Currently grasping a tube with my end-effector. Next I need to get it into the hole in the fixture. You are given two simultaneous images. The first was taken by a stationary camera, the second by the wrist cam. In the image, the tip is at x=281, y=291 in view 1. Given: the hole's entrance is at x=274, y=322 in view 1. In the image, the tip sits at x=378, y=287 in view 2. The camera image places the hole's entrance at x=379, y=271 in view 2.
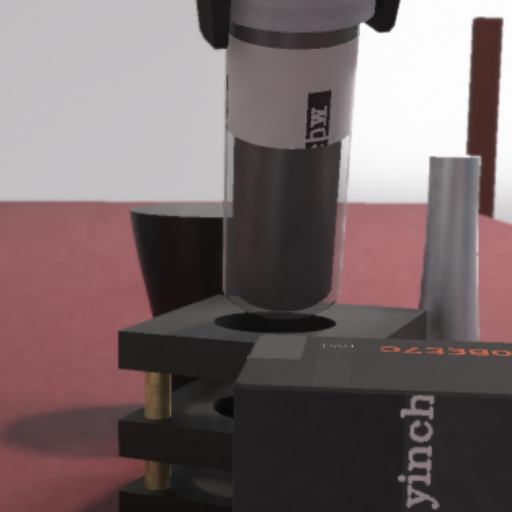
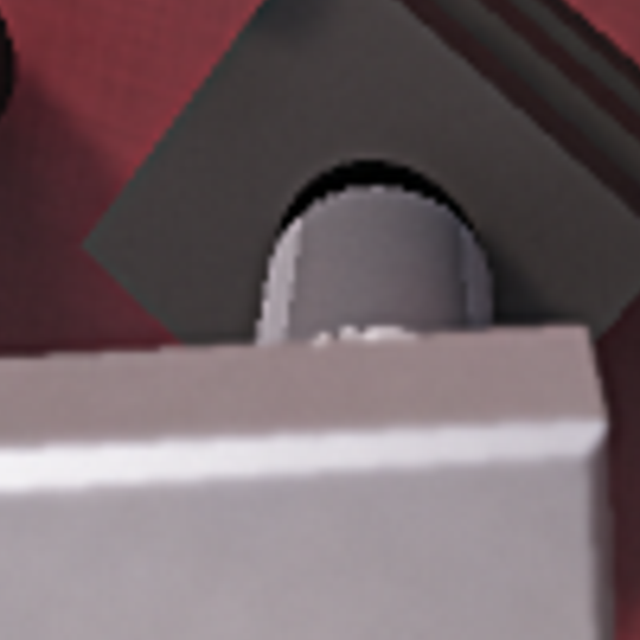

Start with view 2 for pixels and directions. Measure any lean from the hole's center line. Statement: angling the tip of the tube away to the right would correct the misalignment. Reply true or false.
true
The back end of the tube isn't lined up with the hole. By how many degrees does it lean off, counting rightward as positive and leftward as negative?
+21°
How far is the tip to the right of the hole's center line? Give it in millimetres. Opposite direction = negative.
2
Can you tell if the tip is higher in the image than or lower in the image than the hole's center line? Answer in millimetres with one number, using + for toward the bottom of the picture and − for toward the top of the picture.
0
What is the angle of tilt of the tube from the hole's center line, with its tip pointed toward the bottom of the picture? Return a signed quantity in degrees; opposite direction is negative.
-6
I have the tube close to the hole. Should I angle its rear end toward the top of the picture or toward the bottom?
Top
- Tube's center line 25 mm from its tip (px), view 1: x=286, y=171
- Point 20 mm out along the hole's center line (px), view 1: x=276, y=218
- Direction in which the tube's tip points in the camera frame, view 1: [-0.01, 0.85, 0.53]
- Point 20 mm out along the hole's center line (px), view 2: x=301, y=330
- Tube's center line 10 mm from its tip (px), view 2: x=377, y=329
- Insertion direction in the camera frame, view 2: [0.37, -0.18, 0.91]
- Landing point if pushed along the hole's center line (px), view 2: x=400, y=269
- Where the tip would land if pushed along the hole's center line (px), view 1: x=280, y=324
